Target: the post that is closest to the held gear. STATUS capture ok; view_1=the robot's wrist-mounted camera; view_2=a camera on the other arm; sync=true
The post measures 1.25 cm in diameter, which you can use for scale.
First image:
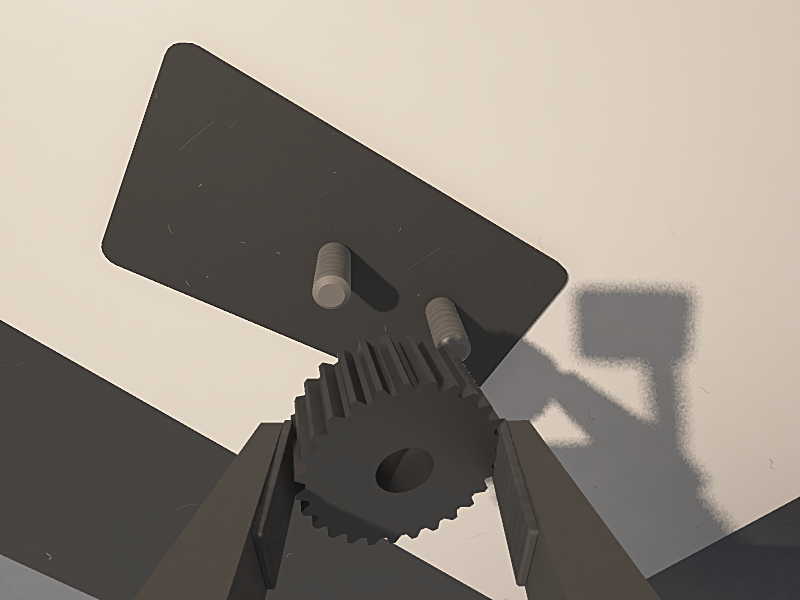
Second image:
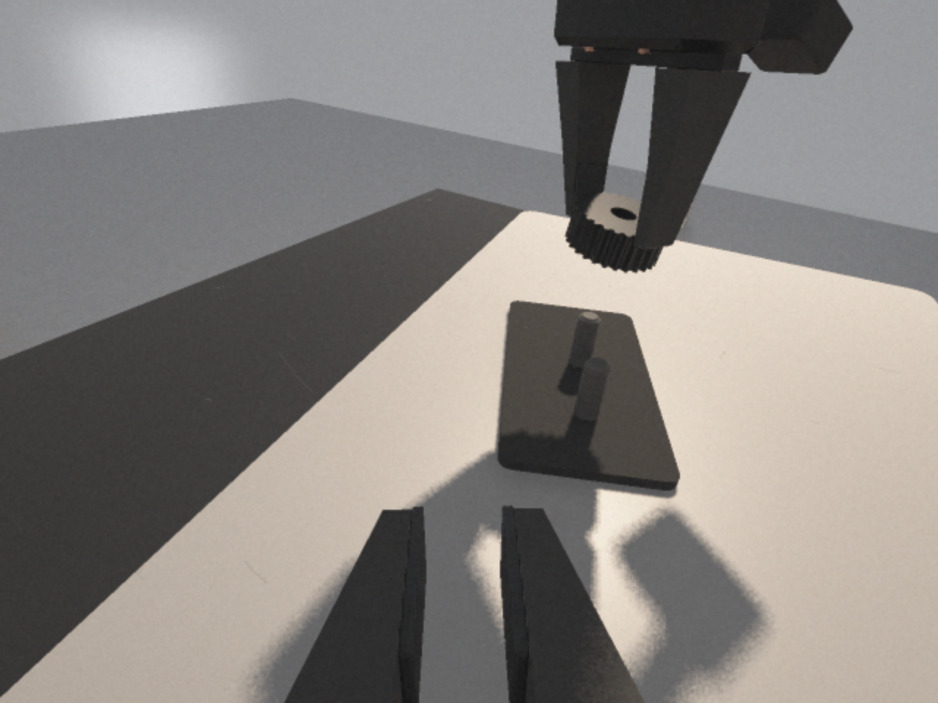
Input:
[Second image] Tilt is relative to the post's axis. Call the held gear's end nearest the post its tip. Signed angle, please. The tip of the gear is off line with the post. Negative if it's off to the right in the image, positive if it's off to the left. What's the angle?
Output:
7.3°

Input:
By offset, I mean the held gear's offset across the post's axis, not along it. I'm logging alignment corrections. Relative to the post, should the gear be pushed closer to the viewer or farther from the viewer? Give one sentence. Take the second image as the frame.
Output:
It should be pushed farther from the viewer.

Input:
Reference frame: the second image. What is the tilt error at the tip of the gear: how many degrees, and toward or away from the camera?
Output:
5.9° away from the camera

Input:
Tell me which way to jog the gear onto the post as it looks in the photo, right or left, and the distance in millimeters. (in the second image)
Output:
Left, 2.5 millimeters

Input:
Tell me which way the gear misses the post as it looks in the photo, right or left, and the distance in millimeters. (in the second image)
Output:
Right, 2.5 millimeters
